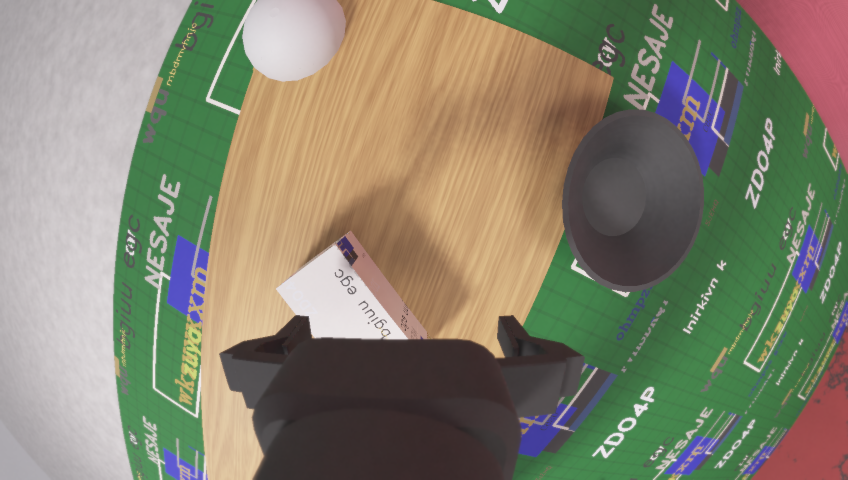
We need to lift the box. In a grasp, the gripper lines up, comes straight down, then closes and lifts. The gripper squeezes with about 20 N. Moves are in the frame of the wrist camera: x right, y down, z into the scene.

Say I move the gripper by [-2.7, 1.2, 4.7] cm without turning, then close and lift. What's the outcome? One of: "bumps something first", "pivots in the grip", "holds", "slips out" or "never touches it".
holds

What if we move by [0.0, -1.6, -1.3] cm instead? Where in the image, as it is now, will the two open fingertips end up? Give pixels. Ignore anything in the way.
[299, 296] and [505, 296]

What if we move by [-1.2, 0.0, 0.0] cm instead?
[287, 325] and [471, 328]

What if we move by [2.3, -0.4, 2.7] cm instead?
[368, 308] and [528, 306]

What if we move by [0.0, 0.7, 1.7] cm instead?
[322, 332] and [489, 332]

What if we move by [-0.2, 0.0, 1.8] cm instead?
[318, 317] and [485, 318]

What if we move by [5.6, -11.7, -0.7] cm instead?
[433, 66] and [603, 80]

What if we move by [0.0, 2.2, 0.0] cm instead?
[313, 370] and [495, 371]
